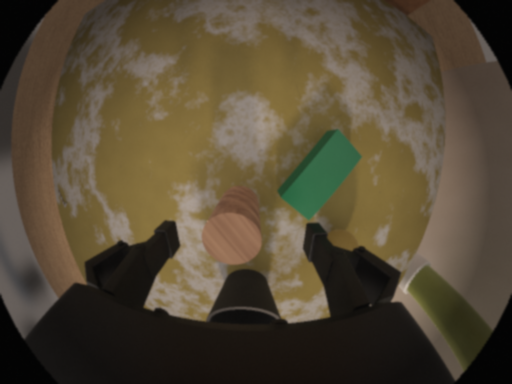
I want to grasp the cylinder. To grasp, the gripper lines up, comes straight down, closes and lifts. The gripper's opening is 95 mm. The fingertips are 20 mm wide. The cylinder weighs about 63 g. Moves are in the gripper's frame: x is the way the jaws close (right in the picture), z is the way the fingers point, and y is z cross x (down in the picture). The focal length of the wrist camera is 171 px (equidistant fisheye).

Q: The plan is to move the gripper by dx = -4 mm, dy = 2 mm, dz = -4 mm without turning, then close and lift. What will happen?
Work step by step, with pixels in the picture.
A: Open fingertips: (172, 239) and (299, 242)
Their height above the table: 74 mm
Way in: clear.
The fingers overlap it by 3 mm from their tips.
Width at the pads: 40 mm
Once gripped, the pads press on it head-on.
Weight: about 63 g
Center of mass: (236, 218), 4 mm horizontally from the middle of where it's gripped
The pads can hold that.
Answer: It's held firmly, and lifts cleanly.
